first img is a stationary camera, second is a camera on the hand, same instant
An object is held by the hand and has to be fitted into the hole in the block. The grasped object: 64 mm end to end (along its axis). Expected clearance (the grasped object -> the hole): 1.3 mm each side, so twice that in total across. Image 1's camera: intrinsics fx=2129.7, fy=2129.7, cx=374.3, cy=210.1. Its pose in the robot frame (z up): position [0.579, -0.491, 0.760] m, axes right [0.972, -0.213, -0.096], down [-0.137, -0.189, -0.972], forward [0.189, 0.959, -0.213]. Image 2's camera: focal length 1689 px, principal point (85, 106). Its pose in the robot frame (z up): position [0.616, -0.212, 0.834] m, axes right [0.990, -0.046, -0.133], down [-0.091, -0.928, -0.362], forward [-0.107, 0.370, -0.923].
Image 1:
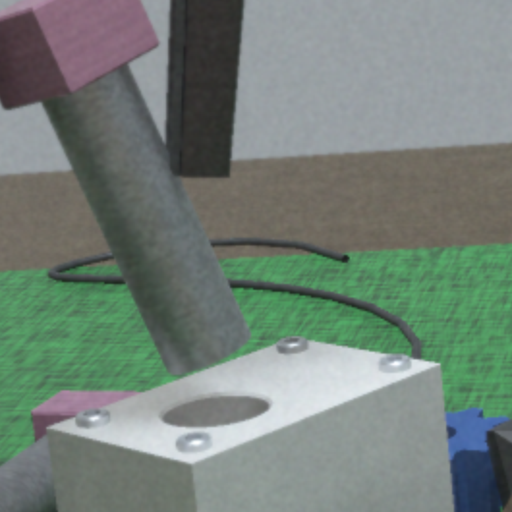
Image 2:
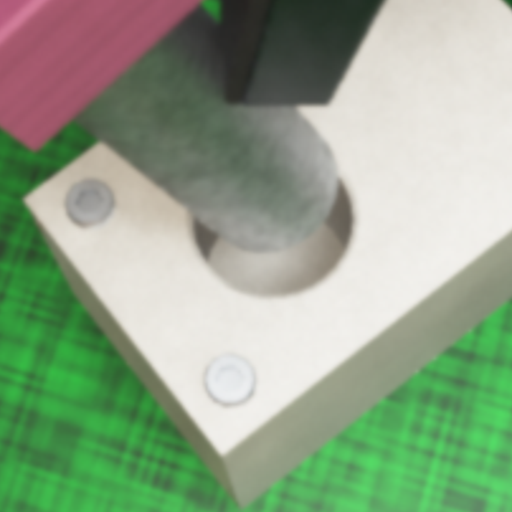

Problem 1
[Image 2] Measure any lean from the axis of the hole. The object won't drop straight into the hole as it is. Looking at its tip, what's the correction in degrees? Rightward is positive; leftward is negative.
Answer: -17.4°

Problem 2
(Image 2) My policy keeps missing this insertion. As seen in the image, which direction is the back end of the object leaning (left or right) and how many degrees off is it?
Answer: Left, 17.4 degrees

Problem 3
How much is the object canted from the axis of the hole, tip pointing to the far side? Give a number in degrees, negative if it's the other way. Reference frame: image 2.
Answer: -2.2

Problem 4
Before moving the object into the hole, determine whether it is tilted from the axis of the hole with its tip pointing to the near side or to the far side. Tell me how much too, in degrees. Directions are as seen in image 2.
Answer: near side, 2.2°
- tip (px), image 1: (209, 352)
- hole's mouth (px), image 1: (215, 409)
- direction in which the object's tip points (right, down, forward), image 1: [0.39, 0.89, 0.23]
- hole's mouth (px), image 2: (271, 216)
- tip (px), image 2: (269, 184)
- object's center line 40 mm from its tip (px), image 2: (113, 38)
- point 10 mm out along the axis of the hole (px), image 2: (268, 187)
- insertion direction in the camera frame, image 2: [0.13, 0.36, 0.92]
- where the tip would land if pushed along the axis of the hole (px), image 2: (272, 211)
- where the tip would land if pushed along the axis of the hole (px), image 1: (215, 408)
